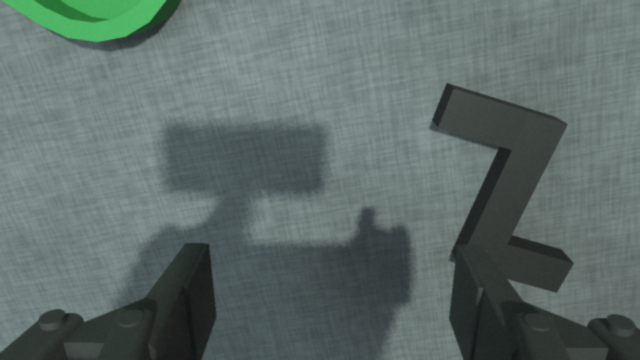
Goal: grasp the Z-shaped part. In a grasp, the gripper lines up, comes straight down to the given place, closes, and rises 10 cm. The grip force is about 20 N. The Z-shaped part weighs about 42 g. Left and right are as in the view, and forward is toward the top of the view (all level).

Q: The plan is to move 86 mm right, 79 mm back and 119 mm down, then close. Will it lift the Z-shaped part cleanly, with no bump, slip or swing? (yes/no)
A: no
